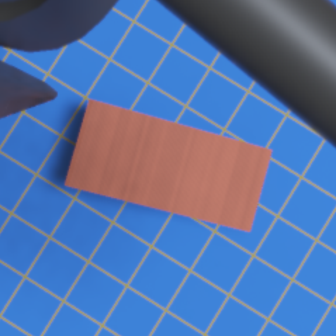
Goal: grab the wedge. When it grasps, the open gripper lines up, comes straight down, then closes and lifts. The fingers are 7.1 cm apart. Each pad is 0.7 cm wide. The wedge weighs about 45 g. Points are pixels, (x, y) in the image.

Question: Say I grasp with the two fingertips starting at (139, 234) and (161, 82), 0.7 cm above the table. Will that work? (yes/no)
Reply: yes
